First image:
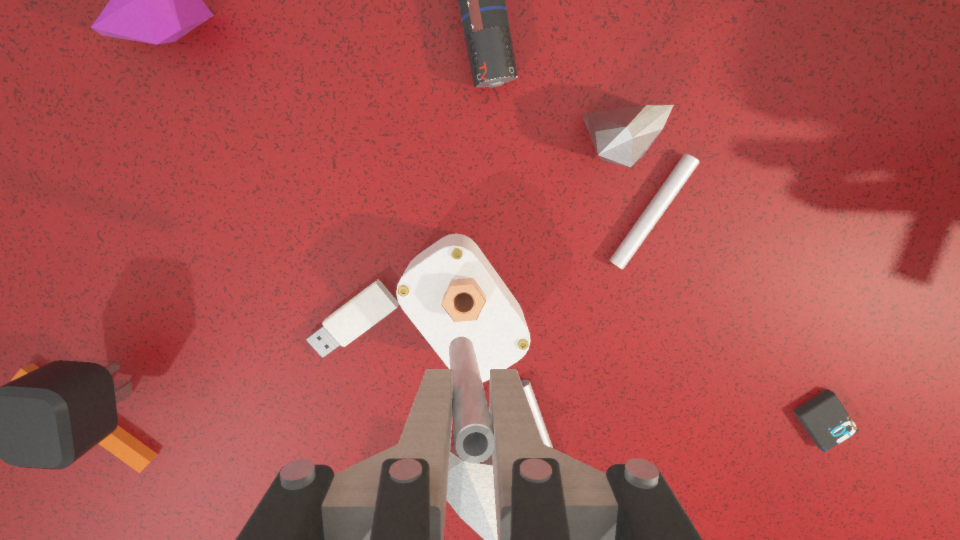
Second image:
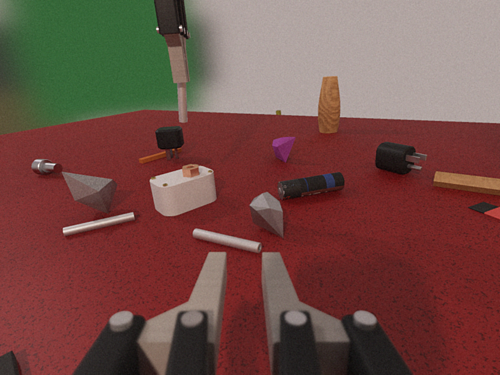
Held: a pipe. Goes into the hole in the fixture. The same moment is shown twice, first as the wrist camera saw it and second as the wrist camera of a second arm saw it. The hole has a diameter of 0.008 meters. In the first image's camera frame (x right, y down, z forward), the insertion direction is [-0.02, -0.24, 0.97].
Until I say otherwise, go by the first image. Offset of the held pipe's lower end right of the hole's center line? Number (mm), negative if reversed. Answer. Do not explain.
0
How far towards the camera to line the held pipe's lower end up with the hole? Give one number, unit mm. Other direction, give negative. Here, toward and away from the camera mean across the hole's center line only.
0
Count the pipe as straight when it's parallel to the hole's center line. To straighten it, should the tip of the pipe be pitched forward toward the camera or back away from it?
The tip should be pitched forward toward the camera.
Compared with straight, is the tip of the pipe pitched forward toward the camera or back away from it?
The tip is pitched back away from the camera.
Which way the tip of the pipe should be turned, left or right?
It should be turned to the right.
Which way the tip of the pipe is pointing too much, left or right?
It points too much to the left.
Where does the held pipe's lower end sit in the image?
(461, 348)
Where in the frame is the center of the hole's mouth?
(463, 303)
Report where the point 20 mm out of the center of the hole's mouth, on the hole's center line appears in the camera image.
(462, 321)
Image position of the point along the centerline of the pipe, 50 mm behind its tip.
(472, 426)
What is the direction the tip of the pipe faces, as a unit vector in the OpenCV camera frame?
[-0.08, -0.13, 0.99]
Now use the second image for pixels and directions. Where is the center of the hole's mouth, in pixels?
(190, 166)
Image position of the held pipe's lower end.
(183, 121)
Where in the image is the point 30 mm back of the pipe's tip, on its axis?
(181, 87)
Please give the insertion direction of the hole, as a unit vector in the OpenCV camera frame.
[0.07, 0.92, 0.37]
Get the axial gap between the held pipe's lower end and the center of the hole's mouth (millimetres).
43 mm
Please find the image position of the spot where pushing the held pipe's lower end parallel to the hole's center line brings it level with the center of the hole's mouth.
(190, 166)
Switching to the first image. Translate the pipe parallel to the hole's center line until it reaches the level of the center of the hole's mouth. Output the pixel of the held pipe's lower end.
(463, 303)
